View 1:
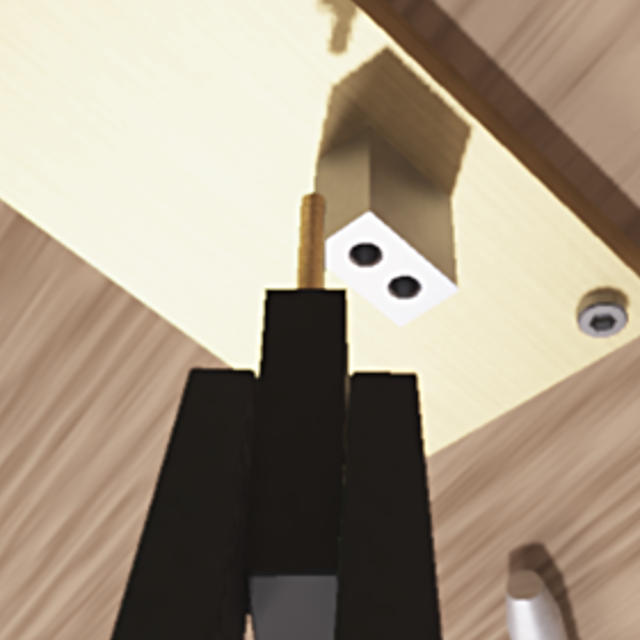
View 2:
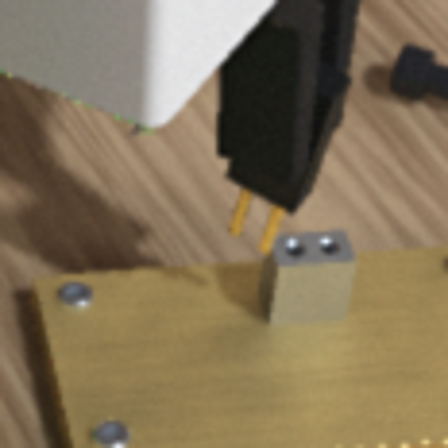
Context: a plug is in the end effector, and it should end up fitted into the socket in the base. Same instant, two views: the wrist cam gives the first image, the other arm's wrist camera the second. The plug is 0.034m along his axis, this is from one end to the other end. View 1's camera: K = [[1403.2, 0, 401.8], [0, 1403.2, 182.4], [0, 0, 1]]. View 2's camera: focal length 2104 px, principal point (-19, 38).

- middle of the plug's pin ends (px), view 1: (314, 221)
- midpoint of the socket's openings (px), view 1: (385, 271)
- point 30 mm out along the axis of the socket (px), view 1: (388, 564)
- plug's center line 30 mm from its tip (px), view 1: (298, 556)
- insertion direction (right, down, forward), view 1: [-0.02, -0.63, 0.78]
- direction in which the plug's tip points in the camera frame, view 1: [-0.01, -0.73, 0.69]
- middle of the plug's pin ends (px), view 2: (249, 239)
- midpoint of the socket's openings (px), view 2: (312, 248)
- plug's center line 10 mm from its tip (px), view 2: (265, 192)
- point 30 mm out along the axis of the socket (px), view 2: (340, 88)
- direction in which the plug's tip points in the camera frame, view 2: [-0.14, 0.74, 0.66]
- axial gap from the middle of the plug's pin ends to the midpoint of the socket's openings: 2.1 mm
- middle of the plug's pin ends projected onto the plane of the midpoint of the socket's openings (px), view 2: (248, 250)
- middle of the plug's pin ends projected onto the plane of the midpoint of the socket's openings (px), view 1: (314, 204)
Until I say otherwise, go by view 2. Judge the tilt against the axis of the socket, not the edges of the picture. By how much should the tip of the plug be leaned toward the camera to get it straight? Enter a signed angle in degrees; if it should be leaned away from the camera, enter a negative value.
3°
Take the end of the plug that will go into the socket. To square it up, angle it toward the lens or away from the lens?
Toward the lens
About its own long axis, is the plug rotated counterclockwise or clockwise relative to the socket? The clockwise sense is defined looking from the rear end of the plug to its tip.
clockwise
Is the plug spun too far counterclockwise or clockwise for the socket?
Clockwise
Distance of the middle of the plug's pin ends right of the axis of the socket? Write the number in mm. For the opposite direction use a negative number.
-9.1
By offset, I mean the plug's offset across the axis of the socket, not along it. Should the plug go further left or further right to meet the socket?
right
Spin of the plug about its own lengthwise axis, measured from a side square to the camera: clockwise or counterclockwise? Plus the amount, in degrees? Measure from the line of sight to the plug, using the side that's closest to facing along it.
Hard to tell from this view: probably between 32° clockwise and 4° clockwise. I'd look again from closer, or from another side.
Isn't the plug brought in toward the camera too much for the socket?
Yes
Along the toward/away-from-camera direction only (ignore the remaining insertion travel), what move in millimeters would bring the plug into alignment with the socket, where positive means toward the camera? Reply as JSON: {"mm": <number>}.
{"mm": -2.9}
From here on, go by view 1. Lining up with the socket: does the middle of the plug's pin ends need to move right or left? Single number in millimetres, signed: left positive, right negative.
-6.0
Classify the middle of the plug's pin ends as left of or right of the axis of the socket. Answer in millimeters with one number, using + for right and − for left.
-6.0
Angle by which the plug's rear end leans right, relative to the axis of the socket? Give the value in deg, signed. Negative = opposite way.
0
